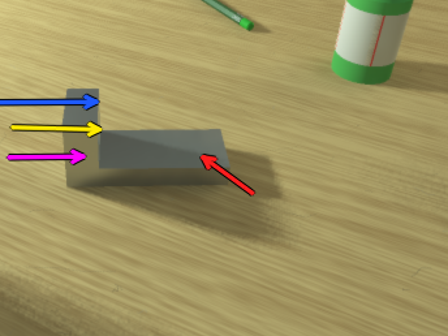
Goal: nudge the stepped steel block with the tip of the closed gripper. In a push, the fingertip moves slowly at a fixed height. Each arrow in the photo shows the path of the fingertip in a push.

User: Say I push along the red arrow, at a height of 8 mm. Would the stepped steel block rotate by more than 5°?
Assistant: Yes

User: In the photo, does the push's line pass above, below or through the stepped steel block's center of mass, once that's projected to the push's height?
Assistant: Above it

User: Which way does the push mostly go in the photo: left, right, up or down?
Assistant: left
